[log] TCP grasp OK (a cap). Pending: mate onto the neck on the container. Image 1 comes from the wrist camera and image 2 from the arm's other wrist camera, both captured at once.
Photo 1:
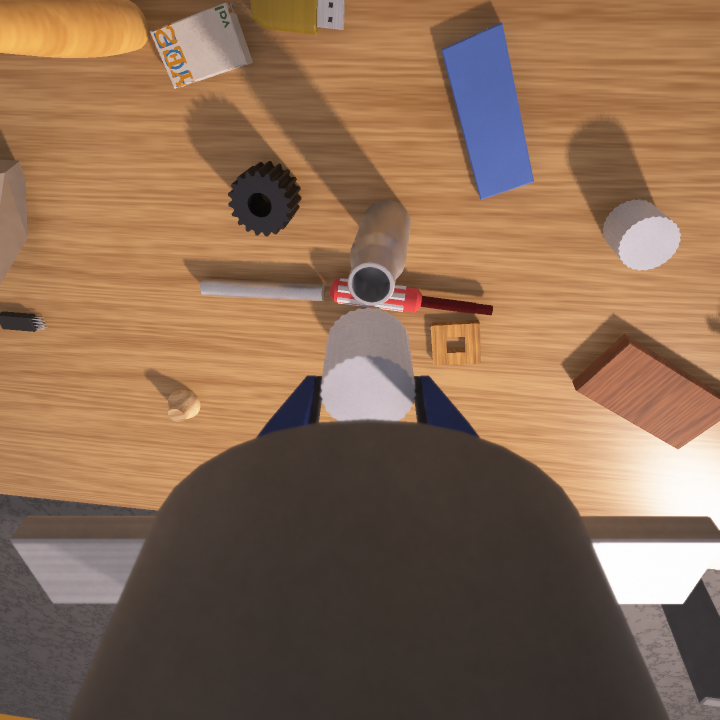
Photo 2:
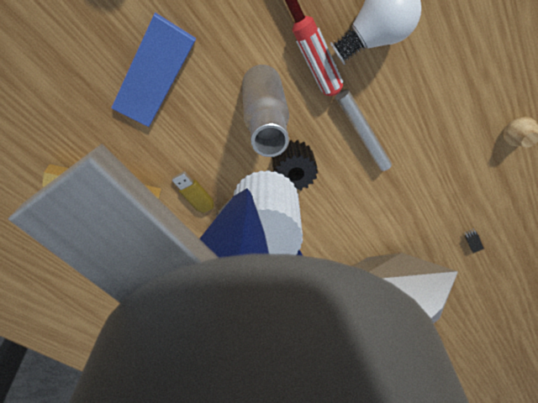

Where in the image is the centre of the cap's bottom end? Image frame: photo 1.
(368, 343)
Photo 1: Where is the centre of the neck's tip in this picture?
(370, 285)
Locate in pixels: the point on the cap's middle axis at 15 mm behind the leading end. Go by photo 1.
(368, 370)
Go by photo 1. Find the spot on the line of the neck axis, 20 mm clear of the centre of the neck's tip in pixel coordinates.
(365, 307)
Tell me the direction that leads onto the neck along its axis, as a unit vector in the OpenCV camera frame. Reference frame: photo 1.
[0.12, -0.56, 0.82]
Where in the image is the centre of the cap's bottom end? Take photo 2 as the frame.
(265, 198)
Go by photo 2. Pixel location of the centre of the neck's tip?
(270, 141)
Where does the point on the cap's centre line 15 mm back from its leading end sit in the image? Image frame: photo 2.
(265, 219)
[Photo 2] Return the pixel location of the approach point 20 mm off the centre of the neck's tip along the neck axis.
(273, 161)
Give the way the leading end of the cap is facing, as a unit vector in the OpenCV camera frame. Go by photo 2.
[0.00, -0.56, 0.83]
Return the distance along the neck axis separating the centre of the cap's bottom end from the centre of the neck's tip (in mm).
52
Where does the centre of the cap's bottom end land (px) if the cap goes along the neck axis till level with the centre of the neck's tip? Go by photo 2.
(259, 138)
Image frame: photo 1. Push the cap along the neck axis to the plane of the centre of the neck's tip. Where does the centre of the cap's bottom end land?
(382, 278)
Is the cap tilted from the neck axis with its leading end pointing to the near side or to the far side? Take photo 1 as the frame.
Far side
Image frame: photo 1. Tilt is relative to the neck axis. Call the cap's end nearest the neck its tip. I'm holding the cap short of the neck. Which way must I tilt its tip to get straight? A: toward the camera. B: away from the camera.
A
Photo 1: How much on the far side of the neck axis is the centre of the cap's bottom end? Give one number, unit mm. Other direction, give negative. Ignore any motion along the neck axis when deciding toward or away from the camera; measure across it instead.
-4
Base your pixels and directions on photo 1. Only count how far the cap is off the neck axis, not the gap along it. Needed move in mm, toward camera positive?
-4 mm
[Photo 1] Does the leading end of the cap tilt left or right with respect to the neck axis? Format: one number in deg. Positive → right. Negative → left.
-7
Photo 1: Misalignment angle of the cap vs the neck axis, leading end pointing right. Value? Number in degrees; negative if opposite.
-7
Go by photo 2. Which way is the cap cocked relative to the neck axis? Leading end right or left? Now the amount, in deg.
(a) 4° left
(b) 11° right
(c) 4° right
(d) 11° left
c
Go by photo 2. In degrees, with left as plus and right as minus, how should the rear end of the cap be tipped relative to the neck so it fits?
-4°
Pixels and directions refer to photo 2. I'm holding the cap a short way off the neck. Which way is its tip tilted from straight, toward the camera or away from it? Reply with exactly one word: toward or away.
away
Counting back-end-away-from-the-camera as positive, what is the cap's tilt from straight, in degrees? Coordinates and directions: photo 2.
-6 degrees
